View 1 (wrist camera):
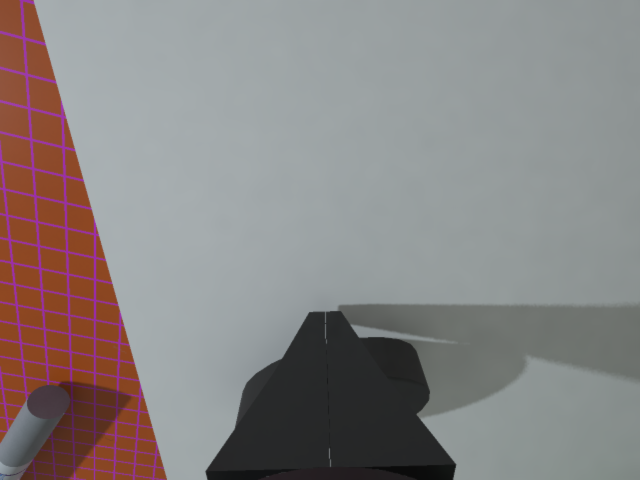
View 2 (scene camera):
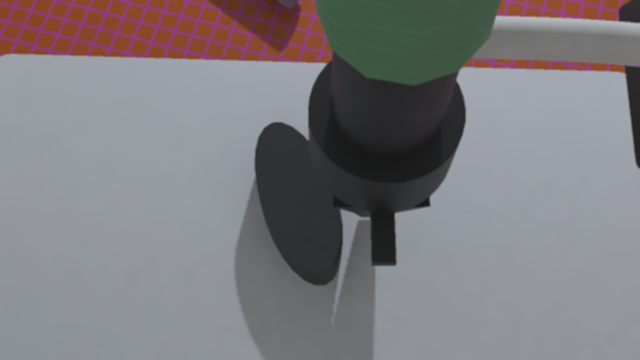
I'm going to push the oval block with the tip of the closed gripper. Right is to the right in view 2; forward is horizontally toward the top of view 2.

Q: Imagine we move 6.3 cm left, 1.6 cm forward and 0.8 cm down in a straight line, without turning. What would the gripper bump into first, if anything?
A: The oval block
